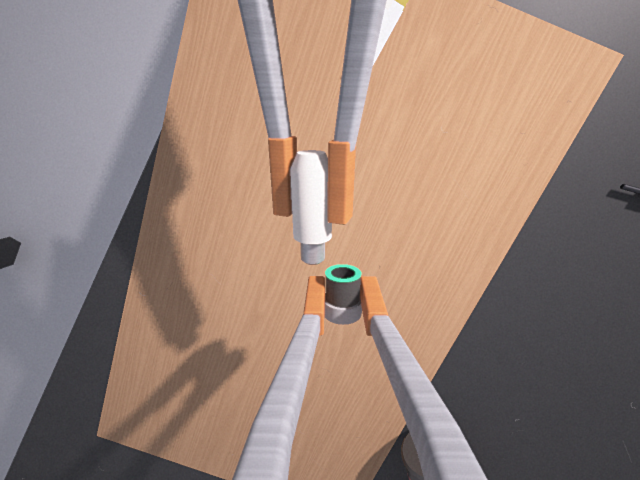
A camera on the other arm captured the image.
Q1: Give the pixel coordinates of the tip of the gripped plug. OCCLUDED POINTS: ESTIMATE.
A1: [312, 261]
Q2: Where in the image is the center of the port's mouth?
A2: [343, 272]
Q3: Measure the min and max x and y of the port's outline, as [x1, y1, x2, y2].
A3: [330, 267, 355, 278]
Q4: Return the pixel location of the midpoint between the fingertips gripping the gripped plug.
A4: [312, 215]
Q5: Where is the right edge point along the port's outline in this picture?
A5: [355, 272]
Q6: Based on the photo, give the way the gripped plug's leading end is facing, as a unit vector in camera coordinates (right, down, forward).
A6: [0.00, 0.90, 0.43]
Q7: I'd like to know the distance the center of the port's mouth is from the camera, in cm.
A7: 15.5 cm
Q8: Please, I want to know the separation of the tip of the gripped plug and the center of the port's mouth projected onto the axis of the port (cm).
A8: 0.54 cm
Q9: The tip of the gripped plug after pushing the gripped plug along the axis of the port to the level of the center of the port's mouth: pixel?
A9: [313, 270]
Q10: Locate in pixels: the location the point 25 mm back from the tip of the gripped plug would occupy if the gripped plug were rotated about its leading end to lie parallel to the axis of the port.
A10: [311, 213]
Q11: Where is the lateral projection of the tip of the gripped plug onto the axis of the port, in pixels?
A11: [343, 263]
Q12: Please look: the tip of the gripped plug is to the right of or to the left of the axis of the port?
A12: Left
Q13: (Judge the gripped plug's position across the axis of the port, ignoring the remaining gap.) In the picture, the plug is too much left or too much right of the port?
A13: Too much left
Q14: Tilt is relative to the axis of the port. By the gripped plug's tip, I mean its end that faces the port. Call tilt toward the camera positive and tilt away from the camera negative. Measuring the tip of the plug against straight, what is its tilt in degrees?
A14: -2.7°
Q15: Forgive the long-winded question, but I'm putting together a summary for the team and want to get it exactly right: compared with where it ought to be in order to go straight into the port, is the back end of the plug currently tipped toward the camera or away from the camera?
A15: Toward
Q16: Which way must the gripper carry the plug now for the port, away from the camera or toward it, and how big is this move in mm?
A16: Toward the camera, 2.2 mm.
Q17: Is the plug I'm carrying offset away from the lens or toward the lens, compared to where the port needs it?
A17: It's offset away from the lens.
